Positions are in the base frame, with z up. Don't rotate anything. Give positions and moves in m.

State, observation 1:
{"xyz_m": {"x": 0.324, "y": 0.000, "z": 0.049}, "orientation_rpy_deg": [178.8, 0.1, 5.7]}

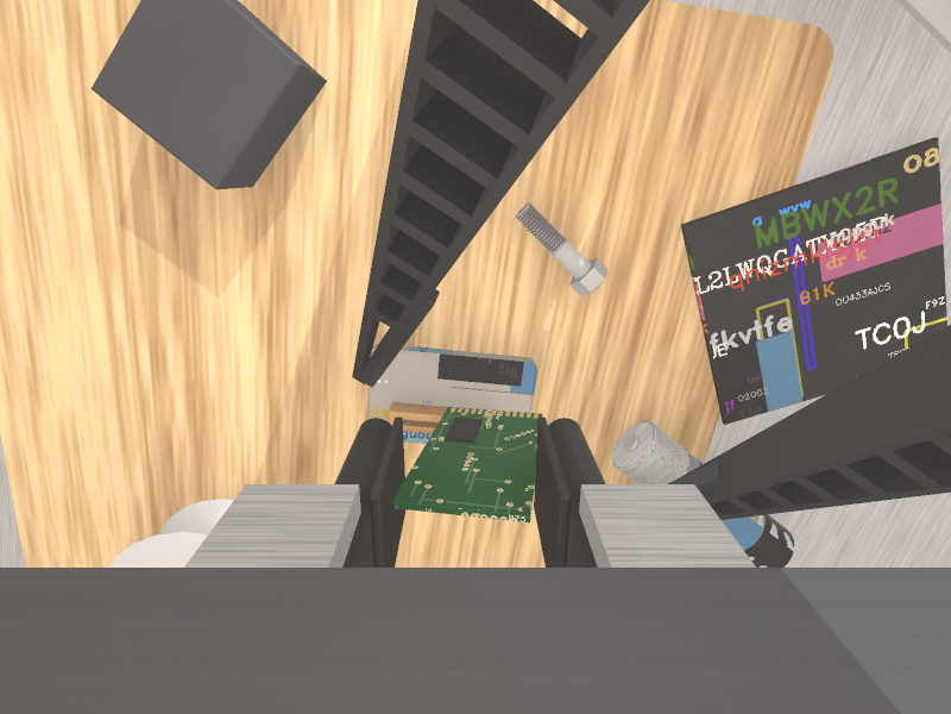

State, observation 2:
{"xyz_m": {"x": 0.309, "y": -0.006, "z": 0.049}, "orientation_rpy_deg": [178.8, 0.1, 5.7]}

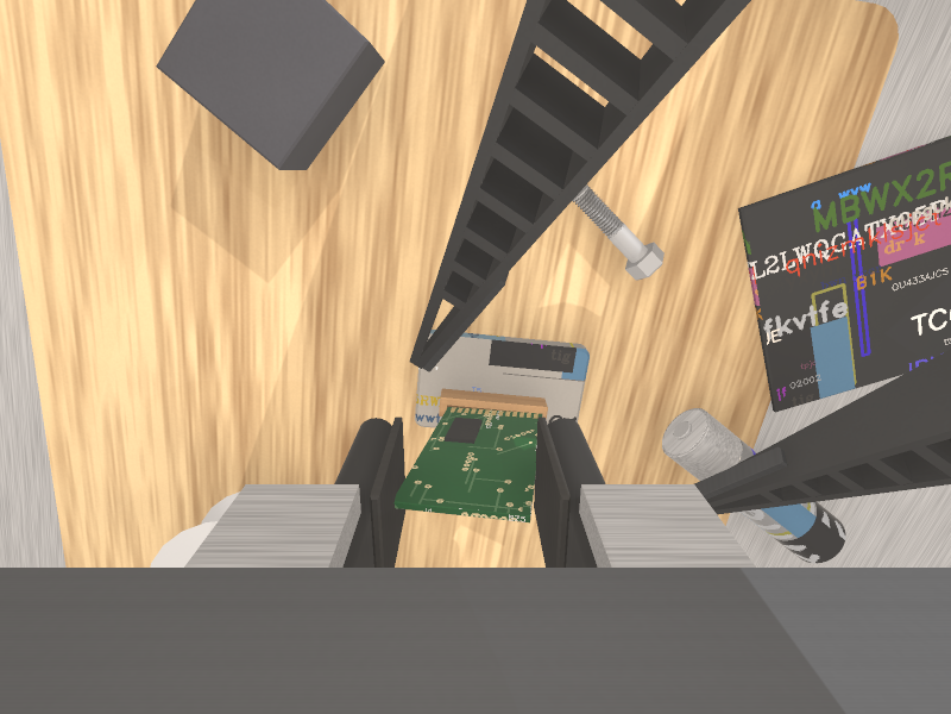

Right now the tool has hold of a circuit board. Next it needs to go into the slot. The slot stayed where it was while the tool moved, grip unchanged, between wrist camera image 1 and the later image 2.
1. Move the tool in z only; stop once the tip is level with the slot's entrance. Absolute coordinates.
{"x": 0.309, "y": -0.006, "z": 0.045}
